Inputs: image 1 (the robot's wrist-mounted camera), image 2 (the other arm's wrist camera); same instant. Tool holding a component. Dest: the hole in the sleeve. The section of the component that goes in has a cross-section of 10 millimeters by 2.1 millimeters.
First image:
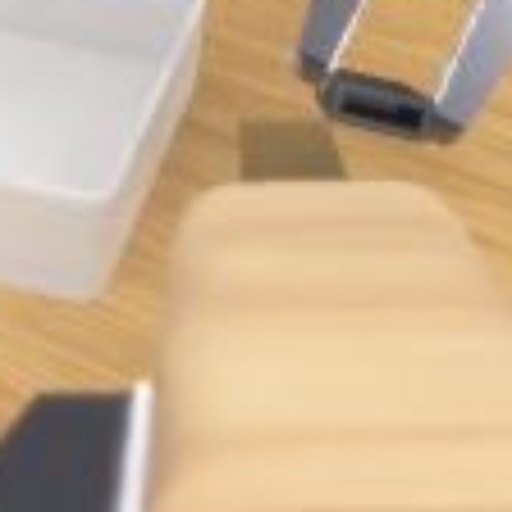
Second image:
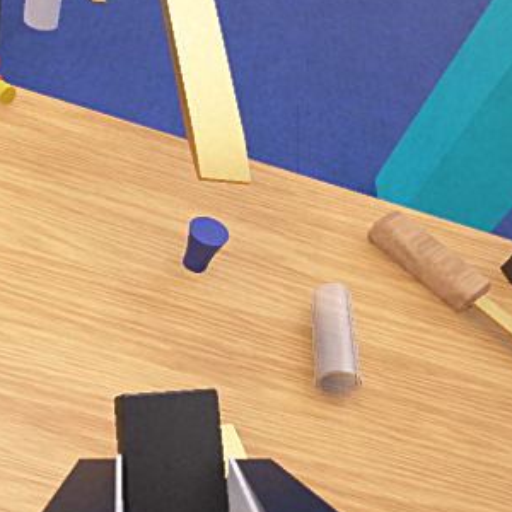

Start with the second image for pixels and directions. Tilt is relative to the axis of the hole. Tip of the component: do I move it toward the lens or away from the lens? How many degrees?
Away from the lens, 4.0°

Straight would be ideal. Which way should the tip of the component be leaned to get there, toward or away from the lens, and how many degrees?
Away from the lens, 4.0°

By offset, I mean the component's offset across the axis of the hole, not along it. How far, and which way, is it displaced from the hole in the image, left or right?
12 mm right

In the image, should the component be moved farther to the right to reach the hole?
No

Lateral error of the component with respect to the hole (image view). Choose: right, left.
Right

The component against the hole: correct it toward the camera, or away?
toward the camera

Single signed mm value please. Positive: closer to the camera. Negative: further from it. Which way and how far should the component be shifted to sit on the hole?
7

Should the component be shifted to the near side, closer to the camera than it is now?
Yes

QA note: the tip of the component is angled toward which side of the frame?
Right

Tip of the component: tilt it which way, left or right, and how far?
4.5° to the left

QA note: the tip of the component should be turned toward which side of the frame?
Left
